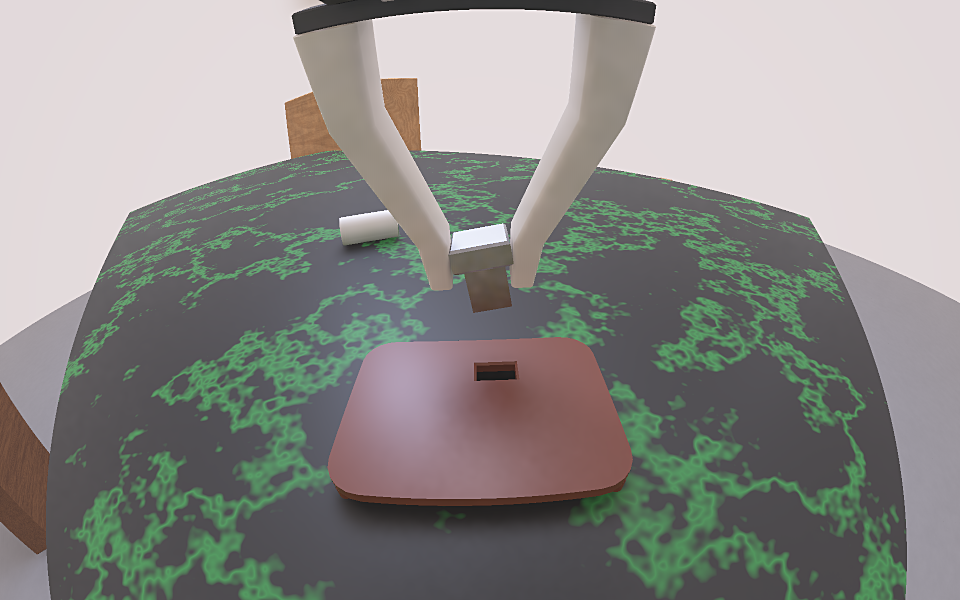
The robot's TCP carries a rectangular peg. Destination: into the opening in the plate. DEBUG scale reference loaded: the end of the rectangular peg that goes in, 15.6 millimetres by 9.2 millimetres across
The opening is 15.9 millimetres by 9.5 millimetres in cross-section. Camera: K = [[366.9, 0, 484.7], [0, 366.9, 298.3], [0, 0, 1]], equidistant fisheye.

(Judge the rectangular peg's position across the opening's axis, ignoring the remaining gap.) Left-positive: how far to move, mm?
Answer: -1.2 mm

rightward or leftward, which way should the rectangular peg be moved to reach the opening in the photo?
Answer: rightward

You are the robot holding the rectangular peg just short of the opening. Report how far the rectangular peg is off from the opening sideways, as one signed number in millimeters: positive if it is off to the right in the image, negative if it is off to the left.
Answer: -1.2 mm

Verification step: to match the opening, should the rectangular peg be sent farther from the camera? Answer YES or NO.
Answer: NO

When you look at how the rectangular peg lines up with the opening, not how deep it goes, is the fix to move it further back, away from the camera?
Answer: No

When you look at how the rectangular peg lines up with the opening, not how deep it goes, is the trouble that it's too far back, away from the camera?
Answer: Yes

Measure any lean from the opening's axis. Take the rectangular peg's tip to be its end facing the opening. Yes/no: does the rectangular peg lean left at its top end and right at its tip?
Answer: yes
